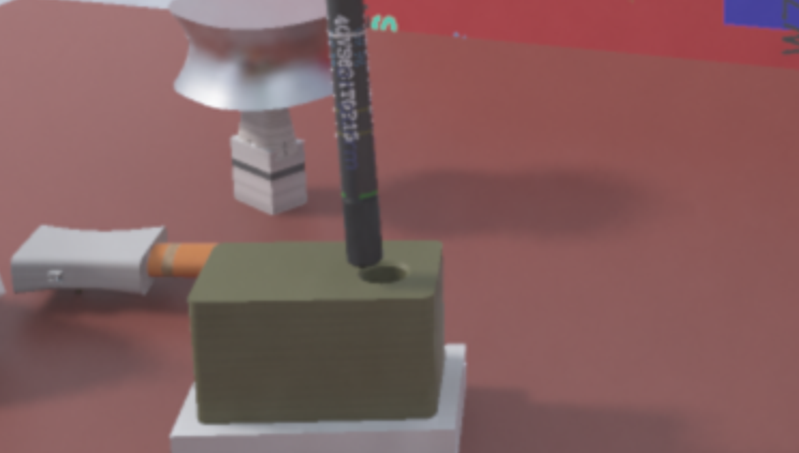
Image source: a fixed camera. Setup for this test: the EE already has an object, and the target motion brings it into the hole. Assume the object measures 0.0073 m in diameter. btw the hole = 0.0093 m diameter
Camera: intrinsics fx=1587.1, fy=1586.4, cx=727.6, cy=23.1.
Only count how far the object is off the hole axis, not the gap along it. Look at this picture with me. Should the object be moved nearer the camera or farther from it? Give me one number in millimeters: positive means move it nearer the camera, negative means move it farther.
-2 mm

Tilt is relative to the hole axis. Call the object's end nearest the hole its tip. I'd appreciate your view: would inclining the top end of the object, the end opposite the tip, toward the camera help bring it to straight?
Yes

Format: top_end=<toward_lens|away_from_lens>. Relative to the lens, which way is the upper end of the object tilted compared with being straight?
top_end=away_from_lens

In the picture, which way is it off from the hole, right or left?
left

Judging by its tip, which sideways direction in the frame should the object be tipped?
Left
